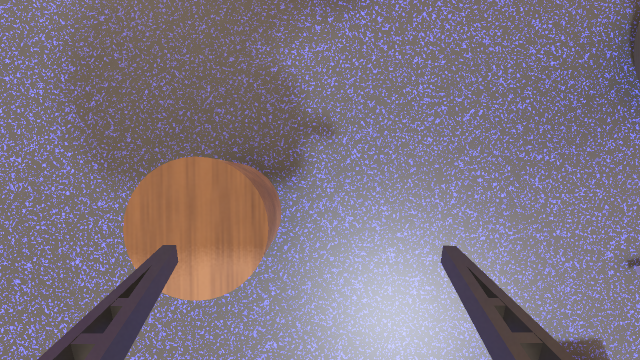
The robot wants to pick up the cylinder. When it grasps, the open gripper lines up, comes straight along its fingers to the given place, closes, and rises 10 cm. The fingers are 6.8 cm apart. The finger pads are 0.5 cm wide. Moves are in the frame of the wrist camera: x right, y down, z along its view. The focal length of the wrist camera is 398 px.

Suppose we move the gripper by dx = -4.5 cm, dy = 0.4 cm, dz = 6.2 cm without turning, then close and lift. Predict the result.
It's held firmly, and lifts cleanly.

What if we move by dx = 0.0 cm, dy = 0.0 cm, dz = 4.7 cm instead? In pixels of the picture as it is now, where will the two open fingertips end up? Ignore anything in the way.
(222, 230) and (403, 230)

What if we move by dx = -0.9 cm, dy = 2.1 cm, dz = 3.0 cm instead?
(181, 298) and (385, 298)

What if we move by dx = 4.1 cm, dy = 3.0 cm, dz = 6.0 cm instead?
(332, 299) and (497, 299)
